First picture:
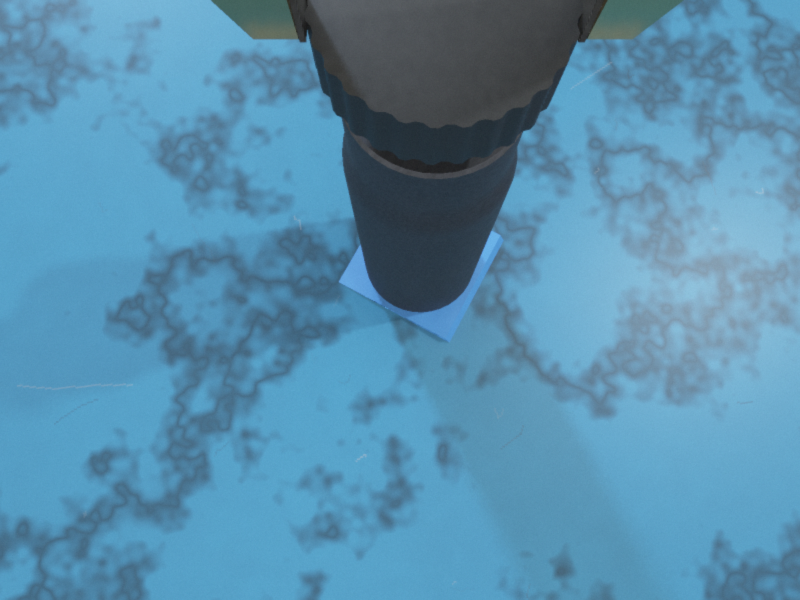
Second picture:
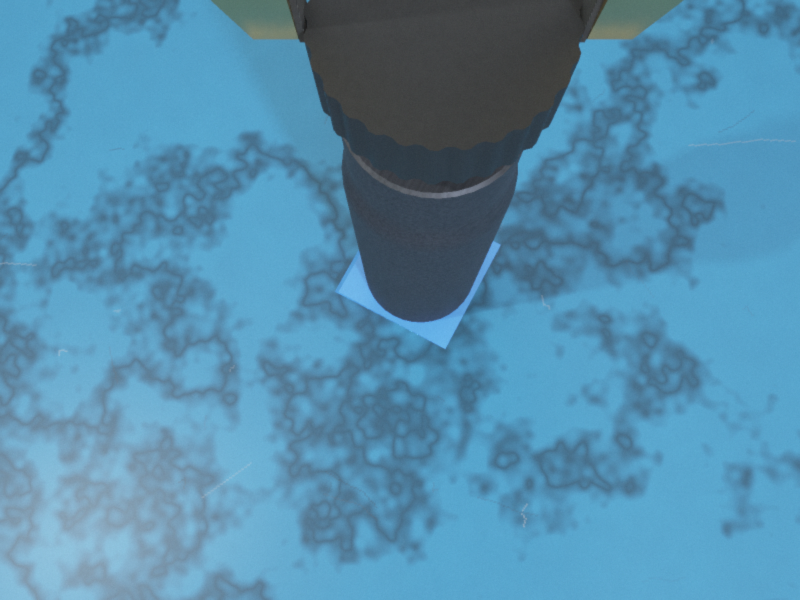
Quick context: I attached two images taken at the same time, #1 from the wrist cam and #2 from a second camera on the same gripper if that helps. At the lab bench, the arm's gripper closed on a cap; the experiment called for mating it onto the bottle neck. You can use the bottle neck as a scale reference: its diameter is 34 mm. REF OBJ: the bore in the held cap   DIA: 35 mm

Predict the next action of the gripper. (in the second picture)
It's lined up and straight, so push it straight on.
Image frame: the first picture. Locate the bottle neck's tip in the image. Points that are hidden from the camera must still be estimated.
(435, 84)
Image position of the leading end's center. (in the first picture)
(438, 48)
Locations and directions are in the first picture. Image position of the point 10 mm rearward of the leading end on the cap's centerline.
(442, 7)
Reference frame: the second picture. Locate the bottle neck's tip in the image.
(435, 102)
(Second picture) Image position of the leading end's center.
(439, 66)
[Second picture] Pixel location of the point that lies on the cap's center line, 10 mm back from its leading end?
(442, 27)
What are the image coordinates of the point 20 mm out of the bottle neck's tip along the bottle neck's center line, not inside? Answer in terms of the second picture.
(442, 33)
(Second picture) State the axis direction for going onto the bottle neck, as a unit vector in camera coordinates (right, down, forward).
[0.00, 0.19, 0.98]
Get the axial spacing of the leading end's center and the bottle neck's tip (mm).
11.0 mm
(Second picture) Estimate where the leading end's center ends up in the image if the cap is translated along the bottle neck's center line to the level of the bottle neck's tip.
(436, 101)
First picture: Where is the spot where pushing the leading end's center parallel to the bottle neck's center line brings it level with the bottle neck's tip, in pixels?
(435, 85)
